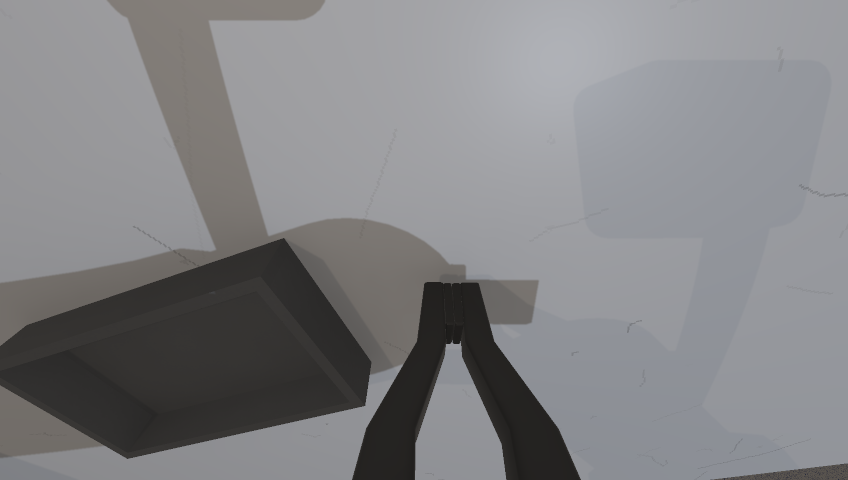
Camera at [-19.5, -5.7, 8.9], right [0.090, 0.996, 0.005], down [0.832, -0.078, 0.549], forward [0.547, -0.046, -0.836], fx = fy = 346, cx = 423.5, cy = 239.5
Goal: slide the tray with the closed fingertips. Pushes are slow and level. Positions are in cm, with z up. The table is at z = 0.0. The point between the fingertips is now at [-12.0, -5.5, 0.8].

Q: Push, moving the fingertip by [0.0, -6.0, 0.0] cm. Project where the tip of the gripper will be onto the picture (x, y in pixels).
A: [265, 307]

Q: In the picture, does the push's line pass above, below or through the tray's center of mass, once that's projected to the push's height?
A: Above it

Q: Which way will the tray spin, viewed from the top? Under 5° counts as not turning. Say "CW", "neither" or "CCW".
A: CCW

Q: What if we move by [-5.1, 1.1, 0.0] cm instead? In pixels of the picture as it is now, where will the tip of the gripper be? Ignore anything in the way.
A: [488, 127]

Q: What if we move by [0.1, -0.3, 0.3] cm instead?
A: [442, 303]

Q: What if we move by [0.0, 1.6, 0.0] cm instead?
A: [501, 289]
